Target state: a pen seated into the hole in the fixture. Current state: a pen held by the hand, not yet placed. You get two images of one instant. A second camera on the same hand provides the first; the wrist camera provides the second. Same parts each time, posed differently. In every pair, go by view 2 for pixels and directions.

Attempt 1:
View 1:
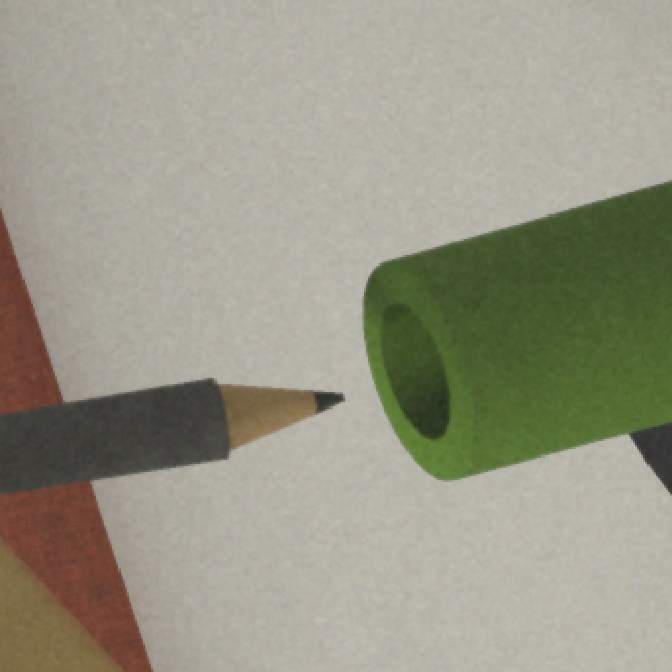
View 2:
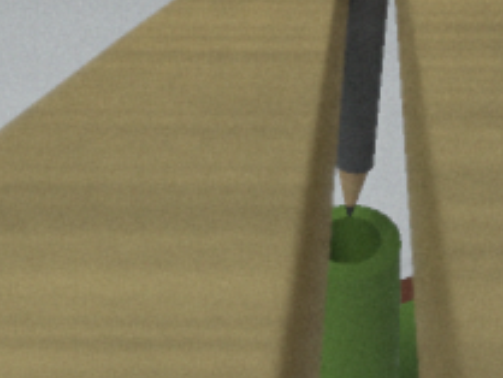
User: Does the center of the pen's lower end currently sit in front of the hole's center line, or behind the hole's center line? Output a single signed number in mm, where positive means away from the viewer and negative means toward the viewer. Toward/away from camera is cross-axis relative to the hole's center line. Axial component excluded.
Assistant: -2.1
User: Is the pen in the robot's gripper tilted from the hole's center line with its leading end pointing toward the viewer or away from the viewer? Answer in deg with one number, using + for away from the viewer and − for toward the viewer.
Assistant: -6
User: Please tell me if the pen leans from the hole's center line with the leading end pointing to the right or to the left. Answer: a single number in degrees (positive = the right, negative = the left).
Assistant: -5
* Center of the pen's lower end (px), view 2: x=349, y=215
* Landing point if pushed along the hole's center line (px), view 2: x=349, y=247

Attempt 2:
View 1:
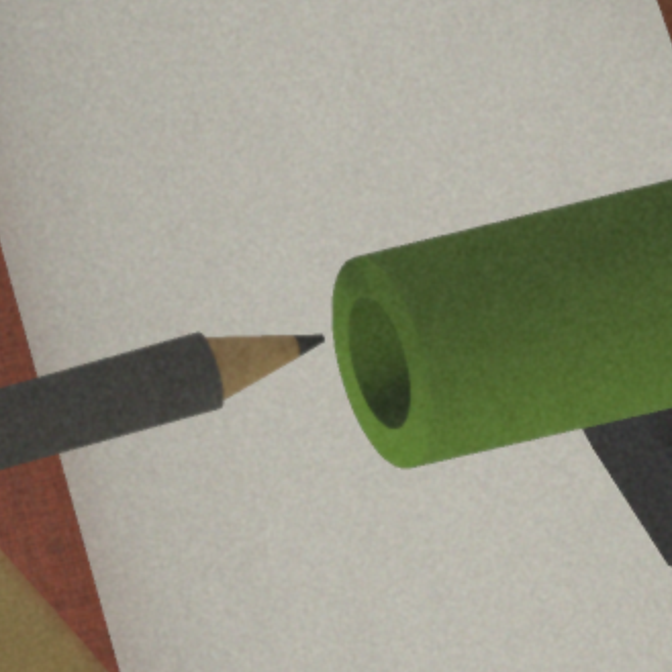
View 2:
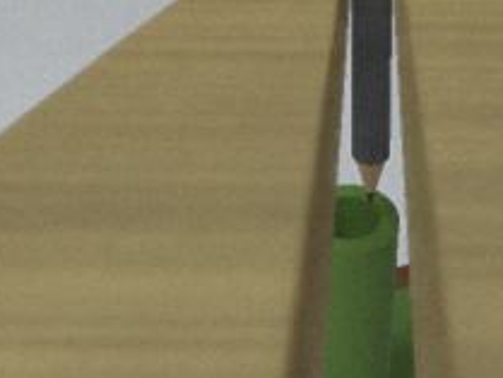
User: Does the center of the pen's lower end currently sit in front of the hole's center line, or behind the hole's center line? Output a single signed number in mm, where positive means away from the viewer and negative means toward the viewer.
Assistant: -1.5
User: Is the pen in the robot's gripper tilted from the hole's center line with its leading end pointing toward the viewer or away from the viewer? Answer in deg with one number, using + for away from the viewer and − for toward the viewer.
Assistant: 0
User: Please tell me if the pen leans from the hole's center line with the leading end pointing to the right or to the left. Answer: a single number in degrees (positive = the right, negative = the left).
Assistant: 2
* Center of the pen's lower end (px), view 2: x=370, y=200
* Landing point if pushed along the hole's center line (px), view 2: x=369, y=223
